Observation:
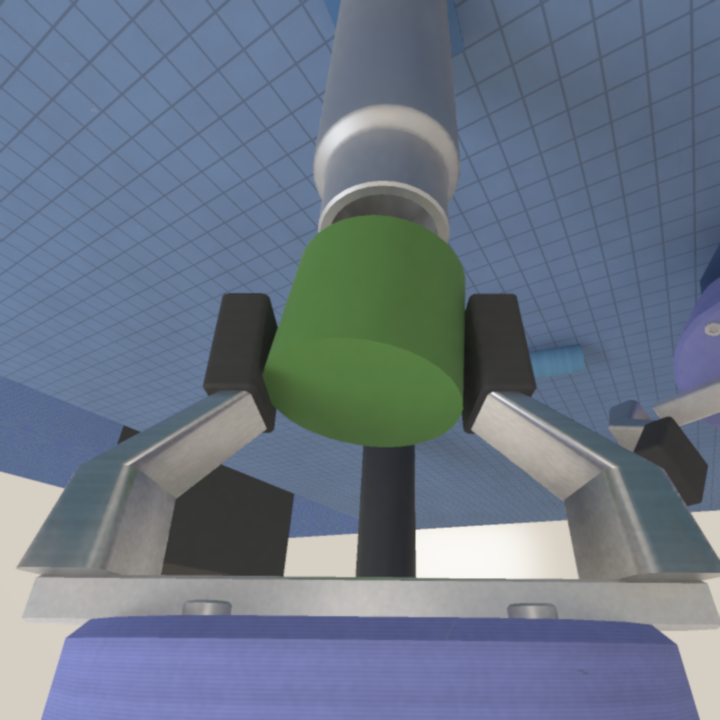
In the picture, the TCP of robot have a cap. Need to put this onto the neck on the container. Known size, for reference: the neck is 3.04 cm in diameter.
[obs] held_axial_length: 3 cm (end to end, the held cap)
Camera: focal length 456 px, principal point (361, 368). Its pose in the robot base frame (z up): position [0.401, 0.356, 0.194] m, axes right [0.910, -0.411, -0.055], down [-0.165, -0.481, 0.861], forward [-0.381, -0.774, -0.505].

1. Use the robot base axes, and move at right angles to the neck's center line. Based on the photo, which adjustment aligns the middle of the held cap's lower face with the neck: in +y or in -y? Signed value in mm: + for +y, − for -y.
1
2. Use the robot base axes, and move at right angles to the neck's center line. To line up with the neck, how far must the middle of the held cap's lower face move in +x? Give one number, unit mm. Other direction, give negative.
0
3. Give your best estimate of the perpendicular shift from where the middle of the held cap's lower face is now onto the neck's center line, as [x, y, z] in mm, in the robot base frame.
[0.4, 0.9, 0.0]
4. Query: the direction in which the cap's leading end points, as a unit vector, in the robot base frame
[0.05, -0.11, -0.99]
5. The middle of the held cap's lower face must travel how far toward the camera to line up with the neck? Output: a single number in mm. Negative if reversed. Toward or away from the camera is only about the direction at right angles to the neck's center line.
1
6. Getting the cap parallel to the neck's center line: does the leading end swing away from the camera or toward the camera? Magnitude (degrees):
toward, 5°
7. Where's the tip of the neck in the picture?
(383, 239)
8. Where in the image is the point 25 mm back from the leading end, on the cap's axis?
(364, 379)
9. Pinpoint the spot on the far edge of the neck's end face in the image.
(381, 281)
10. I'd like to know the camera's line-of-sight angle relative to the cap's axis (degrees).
45°
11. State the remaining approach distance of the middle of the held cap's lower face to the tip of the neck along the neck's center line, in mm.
13 mm
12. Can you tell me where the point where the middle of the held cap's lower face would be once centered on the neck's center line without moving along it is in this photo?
(381, 282)
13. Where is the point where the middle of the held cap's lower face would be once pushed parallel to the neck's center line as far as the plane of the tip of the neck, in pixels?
(382, 242)
